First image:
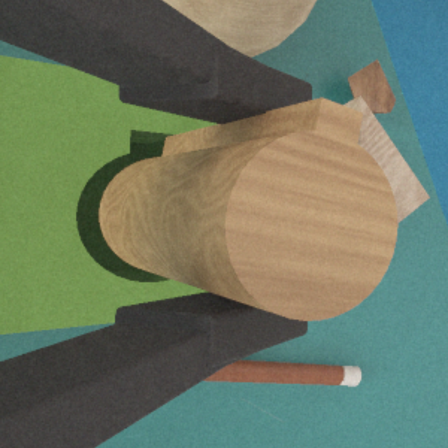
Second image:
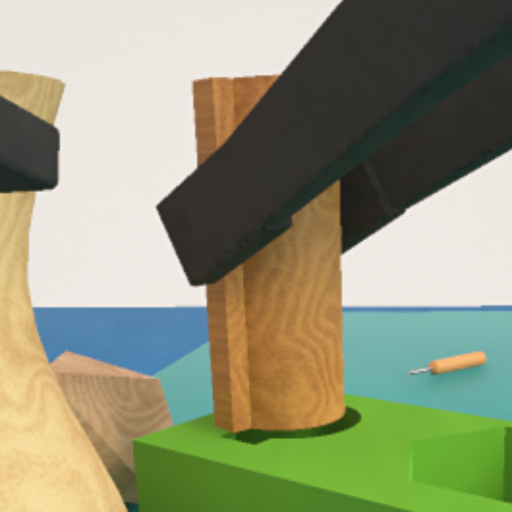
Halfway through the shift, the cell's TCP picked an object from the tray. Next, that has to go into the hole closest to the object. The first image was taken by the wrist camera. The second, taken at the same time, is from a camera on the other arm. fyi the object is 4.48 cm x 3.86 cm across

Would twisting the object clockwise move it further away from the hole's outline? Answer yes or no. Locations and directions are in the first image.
Yes
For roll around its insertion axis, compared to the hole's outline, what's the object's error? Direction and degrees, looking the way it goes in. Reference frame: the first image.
Clockwise 10°
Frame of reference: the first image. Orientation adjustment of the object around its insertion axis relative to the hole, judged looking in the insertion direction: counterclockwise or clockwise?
counterclockwise
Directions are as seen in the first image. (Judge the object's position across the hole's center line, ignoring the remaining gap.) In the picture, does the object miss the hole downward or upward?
It misses upward in the picture.
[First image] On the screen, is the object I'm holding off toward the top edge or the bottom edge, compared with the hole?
top
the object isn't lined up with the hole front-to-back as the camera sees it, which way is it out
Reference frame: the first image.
back, away from the camera
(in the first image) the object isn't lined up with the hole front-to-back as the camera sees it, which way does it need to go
forward, toward the camera
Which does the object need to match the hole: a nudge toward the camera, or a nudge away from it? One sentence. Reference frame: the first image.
It needs a nudge toward the camera.
